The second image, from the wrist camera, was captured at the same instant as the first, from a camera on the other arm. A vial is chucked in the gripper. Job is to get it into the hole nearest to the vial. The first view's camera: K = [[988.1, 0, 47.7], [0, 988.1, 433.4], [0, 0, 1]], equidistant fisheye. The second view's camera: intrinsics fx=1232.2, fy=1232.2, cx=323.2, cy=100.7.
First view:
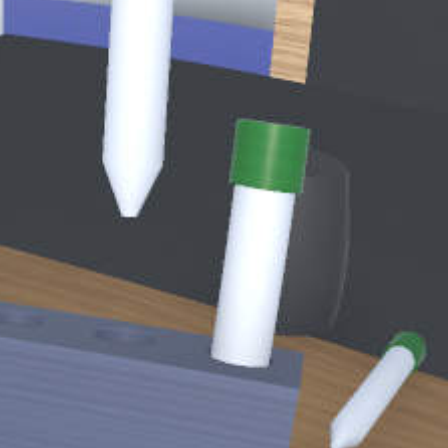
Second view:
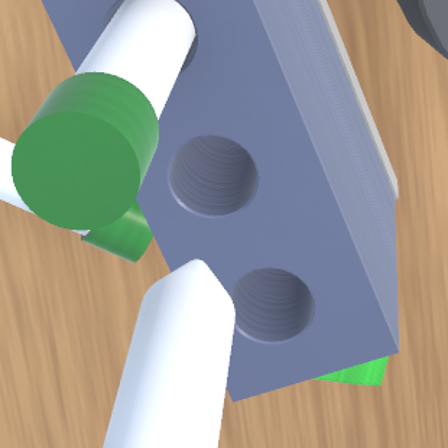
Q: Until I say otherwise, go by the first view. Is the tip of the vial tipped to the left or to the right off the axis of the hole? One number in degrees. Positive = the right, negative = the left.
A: 3
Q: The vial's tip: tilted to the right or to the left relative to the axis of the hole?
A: right
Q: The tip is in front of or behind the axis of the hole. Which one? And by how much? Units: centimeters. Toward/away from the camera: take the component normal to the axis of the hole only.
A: 0.0 cm
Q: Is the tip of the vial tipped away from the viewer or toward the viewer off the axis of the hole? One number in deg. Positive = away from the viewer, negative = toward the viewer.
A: 0
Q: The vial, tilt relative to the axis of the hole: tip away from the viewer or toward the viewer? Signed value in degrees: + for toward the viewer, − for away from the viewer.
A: 0
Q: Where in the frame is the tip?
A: (129, 216)
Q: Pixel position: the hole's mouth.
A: (125, 336)
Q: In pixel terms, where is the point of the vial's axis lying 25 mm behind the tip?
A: (136, 110)
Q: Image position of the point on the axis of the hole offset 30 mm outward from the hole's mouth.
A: (140, 214)
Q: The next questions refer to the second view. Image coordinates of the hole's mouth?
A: (212, 177)
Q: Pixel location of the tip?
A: (196, 269)
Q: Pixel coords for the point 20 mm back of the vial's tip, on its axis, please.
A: (182, 342)
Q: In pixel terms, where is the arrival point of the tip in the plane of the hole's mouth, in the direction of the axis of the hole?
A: (219, 189)
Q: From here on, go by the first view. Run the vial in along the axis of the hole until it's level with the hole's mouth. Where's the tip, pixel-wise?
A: (115, 334)
